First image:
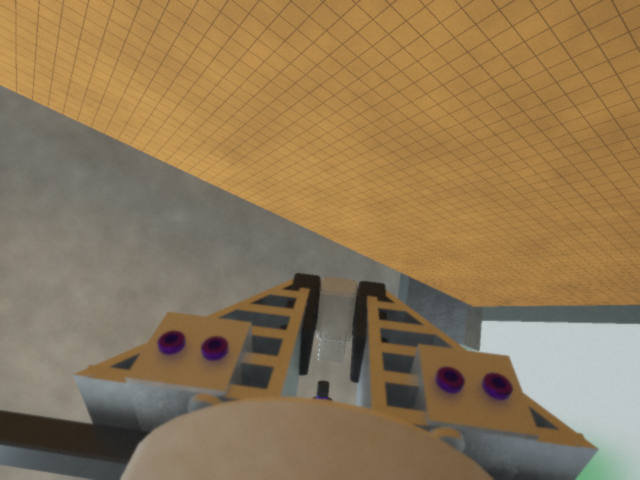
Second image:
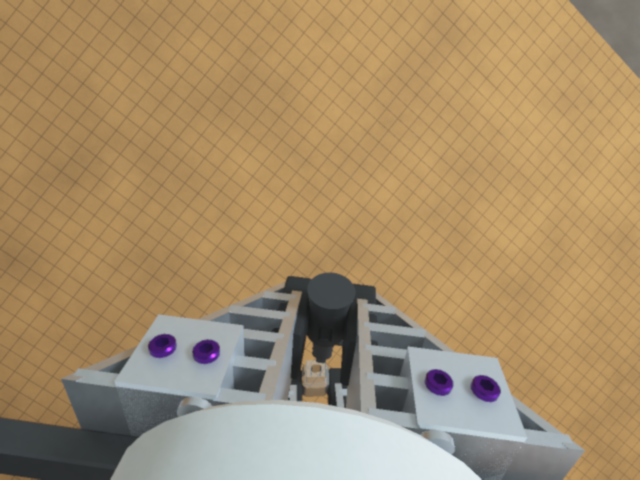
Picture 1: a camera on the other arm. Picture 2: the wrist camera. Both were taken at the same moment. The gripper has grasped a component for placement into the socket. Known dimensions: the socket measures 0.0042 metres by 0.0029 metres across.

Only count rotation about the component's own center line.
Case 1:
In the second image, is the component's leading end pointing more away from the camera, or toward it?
Away

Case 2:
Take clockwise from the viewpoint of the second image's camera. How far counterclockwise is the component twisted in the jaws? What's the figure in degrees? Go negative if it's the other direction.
0
